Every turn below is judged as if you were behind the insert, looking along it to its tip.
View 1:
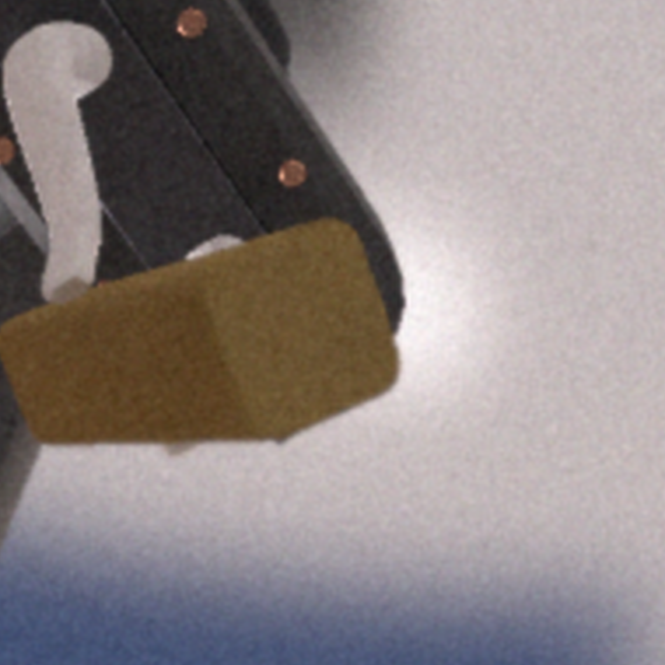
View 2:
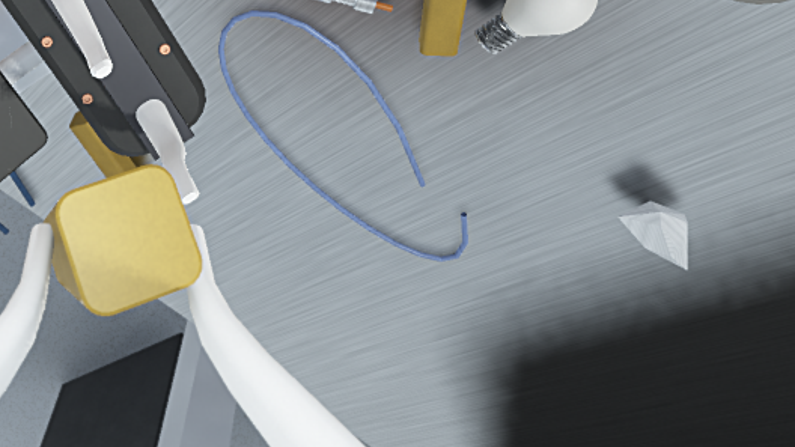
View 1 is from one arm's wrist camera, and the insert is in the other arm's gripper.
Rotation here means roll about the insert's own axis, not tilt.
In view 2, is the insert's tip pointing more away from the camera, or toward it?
Away

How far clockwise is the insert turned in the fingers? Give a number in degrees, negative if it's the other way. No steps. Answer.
-19
